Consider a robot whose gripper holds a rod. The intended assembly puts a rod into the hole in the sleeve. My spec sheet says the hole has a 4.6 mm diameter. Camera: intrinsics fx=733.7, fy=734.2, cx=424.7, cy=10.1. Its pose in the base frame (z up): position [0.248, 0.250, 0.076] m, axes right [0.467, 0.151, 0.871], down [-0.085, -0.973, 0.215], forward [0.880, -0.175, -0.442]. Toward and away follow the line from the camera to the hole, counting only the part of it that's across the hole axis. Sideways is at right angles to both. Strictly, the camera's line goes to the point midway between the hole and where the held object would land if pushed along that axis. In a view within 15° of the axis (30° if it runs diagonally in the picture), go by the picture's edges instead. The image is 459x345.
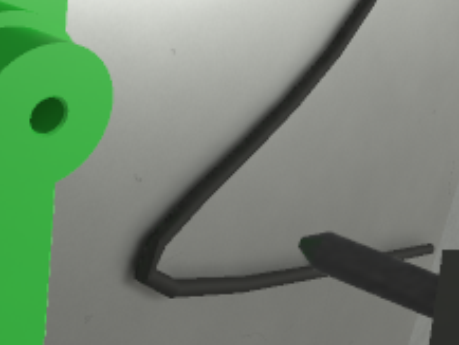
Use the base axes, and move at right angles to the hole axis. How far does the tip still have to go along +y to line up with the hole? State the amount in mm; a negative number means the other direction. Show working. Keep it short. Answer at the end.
Move toward the bottom of the picture ≈ -1.5 mm, along [-0.54, -0.84, 0.00]
Move to the far side ≈ -7.6 mm, along [0.84, -0.54, 0.00]
y: -1.5 × -0.84 + -7.6 × -0.54 = 5.4 mm
So: 5.4

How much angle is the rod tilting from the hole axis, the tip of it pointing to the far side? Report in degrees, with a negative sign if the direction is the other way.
-15

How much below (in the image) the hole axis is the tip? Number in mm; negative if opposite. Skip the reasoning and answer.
1.5

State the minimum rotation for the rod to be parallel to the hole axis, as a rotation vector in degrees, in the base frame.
[-7, -13, 0]

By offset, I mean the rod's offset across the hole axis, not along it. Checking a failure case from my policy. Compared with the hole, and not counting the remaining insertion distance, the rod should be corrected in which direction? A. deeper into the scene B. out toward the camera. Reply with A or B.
B

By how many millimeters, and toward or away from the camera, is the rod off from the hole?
7.6 mm away from the camera.

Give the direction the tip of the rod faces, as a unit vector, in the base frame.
[-0.23, 0.11, -0.97]
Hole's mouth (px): [49, 116]
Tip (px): [301, 242]
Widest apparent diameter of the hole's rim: 40 px
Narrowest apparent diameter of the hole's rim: 29 px
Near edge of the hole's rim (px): [35, 110]
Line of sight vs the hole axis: 41°
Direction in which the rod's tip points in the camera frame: [-0.93, -0.30, 0.20]
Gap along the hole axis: 35.6 mm
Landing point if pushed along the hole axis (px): [85, 146]
